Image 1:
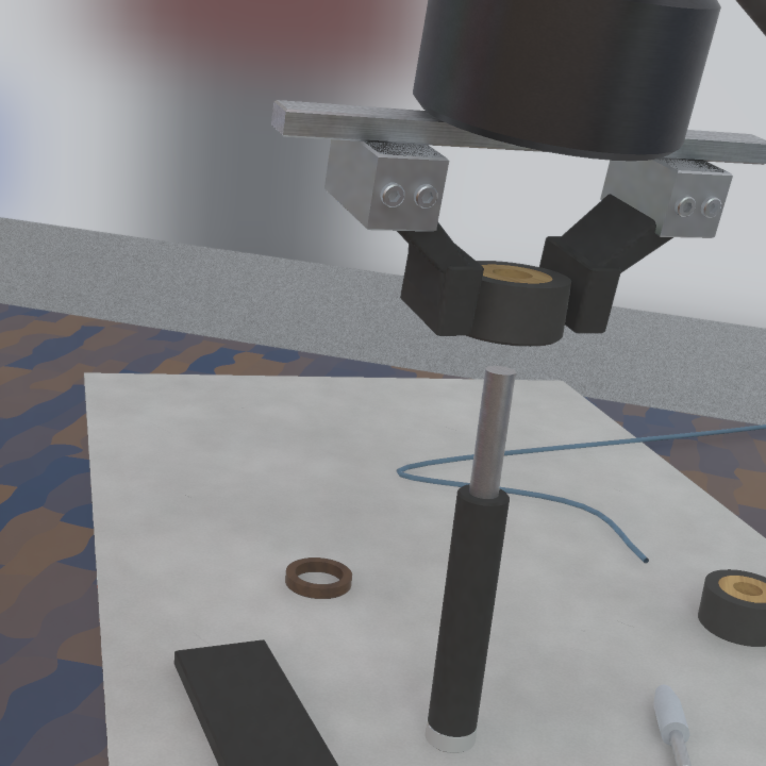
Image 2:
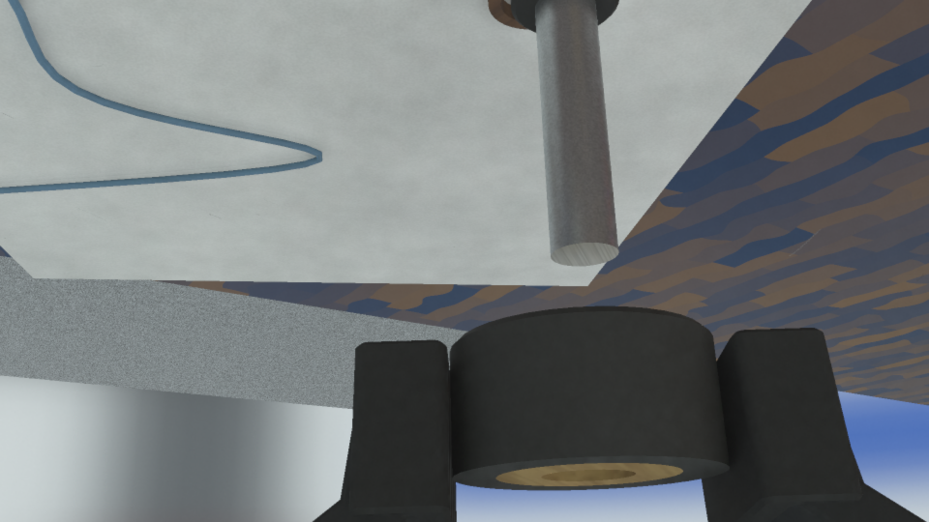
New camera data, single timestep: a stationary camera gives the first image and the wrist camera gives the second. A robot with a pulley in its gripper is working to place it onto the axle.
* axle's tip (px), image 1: (500,370)
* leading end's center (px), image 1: (504,330)
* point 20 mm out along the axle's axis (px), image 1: (511,294)
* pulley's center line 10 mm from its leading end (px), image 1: (509,292)
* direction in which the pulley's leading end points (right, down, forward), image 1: [-0.10, 0.95, 0.30]
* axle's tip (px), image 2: (584,254)
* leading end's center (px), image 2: (578,343)
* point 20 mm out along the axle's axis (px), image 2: (598,428)
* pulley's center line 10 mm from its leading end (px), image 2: (585,430)
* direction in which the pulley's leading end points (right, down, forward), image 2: [-0.02, -0.94, 0.35]
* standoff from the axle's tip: 0.98 cm
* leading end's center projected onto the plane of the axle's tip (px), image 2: (573,262)
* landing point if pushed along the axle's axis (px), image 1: (499,367)

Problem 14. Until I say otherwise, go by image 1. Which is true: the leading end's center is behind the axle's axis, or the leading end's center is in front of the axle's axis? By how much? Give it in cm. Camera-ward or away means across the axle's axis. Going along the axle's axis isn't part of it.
behind, 0.28 cm

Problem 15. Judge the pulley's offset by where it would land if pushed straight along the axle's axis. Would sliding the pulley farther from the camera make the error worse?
Yes

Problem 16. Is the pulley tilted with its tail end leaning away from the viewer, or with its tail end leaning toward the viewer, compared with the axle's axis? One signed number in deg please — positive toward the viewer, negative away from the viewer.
0

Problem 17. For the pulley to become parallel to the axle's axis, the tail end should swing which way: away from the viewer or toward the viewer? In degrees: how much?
0 degrees

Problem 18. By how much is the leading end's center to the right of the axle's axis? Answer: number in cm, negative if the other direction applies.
-0.04

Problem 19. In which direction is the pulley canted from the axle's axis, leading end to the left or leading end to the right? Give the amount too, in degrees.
0 degrees

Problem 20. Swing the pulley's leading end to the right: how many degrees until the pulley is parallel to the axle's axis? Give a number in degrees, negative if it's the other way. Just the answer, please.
0
